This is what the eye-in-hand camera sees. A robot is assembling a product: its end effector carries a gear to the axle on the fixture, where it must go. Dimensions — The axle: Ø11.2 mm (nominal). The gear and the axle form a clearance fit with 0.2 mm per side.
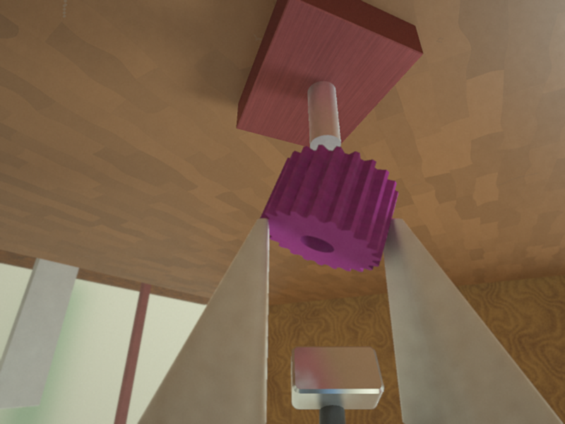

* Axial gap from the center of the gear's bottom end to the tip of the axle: 14.8 mm
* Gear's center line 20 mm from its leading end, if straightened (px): (343, 237)
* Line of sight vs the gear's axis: 58.4°
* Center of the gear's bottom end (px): (338, 183)
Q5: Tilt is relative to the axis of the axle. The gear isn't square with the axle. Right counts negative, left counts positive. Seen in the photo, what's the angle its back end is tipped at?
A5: 20.9°
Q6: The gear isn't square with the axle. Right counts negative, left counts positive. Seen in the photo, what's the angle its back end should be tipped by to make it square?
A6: -20.9°
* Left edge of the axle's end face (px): (310, 146)
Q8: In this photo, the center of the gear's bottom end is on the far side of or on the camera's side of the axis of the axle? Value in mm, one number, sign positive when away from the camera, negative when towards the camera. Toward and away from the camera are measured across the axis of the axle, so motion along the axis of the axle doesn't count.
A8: +3.0
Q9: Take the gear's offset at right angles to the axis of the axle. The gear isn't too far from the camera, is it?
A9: Yes, it is.
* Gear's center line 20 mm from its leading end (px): (320, 233)
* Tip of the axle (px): (325, 145)
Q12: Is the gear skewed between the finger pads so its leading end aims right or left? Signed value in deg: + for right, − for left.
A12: +21.1
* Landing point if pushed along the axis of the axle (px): (335, 149)
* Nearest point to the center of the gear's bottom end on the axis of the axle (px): (327, 180)
